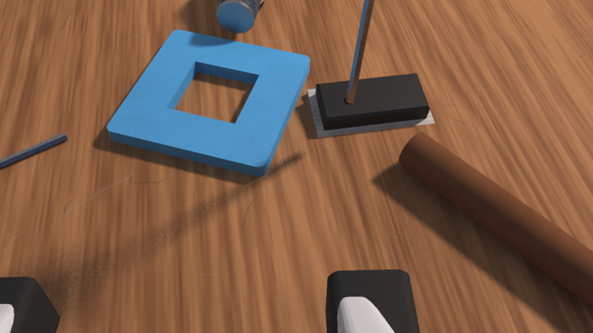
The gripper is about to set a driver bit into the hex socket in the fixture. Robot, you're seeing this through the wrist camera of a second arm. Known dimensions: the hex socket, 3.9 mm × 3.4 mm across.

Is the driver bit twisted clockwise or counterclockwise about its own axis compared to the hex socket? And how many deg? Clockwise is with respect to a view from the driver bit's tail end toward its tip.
Can't tell exactly from this view: probably between 5° clockwise and 31° counterclockwise. I'd look again from closer, or from another side.
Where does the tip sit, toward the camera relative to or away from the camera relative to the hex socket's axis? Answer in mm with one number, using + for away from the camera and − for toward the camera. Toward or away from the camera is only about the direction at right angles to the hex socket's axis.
-8.7
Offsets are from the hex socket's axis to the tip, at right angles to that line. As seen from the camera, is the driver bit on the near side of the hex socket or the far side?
near
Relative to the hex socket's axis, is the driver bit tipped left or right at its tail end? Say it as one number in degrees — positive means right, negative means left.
1
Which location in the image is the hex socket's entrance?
[348, 100]
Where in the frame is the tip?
[350, 100]
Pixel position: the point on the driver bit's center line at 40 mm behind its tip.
[366, 18]
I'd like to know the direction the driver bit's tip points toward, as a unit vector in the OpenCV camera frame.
[-0.04, 0.49, 0.87]
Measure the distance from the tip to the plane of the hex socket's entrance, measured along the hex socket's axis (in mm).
10.9 mm
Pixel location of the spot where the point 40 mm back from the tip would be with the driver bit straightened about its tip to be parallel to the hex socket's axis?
[365, 15]
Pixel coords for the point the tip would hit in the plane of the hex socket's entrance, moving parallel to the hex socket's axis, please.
[346, 118]
